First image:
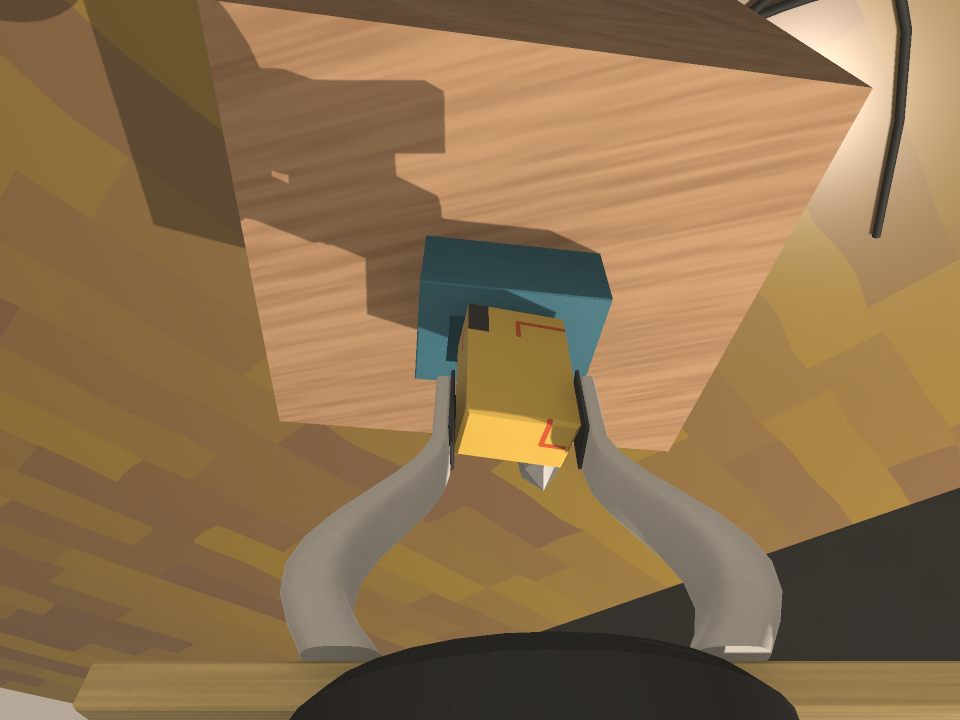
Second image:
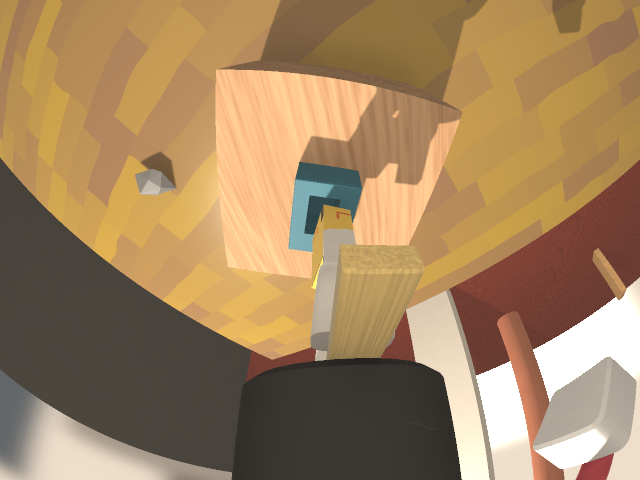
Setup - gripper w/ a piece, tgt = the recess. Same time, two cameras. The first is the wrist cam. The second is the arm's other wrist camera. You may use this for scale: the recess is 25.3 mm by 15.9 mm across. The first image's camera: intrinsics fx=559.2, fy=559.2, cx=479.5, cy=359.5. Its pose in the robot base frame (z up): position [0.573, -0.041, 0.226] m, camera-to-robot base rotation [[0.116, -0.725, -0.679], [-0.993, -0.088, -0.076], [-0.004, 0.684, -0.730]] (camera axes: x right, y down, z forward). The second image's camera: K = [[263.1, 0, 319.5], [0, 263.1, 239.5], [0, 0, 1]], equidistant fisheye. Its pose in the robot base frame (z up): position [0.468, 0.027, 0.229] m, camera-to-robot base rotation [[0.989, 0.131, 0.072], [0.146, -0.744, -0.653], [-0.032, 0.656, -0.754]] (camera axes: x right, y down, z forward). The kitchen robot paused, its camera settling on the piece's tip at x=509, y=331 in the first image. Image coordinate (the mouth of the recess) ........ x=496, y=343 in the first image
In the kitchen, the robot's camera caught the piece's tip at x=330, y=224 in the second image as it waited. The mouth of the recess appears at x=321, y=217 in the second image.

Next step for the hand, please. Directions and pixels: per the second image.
Turn the piece 5° counterclockwise, as seen from its rear end. Shift the piece 5.0 mm left and 3.3 mm towards the camera. Then slide it straight in.

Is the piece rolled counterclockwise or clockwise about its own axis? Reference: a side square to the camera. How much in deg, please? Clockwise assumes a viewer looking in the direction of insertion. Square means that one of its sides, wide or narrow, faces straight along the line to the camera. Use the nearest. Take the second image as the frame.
18° clockwise

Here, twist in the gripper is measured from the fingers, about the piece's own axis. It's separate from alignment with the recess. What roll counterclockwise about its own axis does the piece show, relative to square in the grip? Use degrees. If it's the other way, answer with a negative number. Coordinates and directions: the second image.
-12
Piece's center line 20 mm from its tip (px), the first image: x=512, y=386
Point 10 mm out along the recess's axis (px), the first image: x=496, y=369
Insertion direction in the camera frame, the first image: [0.00, -0.68, 0.73]
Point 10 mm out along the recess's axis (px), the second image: x=320, y=229
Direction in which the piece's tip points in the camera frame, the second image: [0.00, -0.66, 0.75]
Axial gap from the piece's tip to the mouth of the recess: 1.4 mm
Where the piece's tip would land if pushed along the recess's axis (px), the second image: x=330, y=222
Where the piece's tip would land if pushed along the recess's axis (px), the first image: x=509, y=328
